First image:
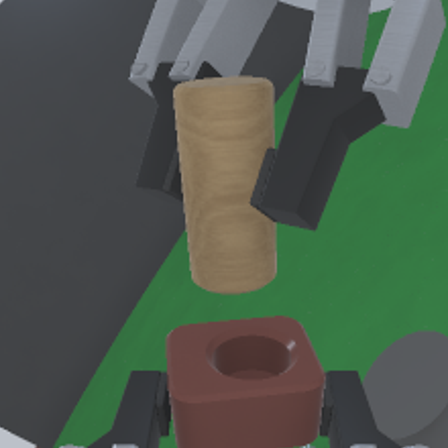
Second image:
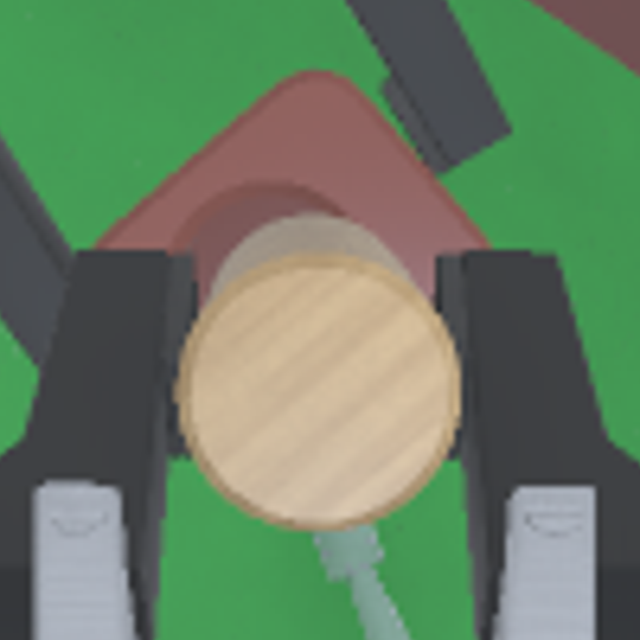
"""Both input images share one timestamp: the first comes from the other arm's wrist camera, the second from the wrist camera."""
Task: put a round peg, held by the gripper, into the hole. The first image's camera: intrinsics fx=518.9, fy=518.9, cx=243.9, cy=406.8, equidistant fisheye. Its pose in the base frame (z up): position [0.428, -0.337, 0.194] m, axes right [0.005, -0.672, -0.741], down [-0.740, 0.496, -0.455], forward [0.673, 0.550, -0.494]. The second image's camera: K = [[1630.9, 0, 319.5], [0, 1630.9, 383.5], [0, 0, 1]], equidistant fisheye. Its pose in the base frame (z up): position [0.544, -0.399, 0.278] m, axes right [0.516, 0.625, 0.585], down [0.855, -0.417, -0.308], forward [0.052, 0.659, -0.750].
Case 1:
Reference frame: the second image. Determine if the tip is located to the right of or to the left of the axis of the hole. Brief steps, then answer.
Tip at (312, 316), hole at (269, 289)
Gap along the axis ≈ 23.1 mm
Pushed straight in, it lands at (312, 288)
Its miss has a component of 43.1 px to the right
Scale that way ≈ 8.02 px/mm
Offset = 43.1 / 8.02 = 5.4 mm
Answer: right
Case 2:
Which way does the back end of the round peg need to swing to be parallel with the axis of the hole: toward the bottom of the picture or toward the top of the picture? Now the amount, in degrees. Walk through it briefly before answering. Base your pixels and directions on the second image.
Tip at (312, 316)
50 mm back along its center line: (319, 392)
If it were straight, that would be at (311, 413)
The difference has a component of 20.8 px toward the top of the picture
At about 12.15 px/mm, that's 20.8 / 12.15 = 1.7 mm
Its back end leans asin(1.7 / 50) = 2° that way, so its tip points toward the bottom of the picture
Answer: down, 2°
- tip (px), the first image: (234, 275)
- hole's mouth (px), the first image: (251, 351)
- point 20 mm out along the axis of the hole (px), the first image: (251, 290)
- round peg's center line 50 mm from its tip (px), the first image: (223, 89)
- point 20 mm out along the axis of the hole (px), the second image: (264, 314)
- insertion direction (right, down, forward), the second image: [0.00, -0.20, 0.98]
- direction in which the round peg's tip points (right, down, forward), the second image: [-0.02, -0.16, 0.99]
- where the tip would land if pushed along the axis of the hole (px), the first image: (236, 346)
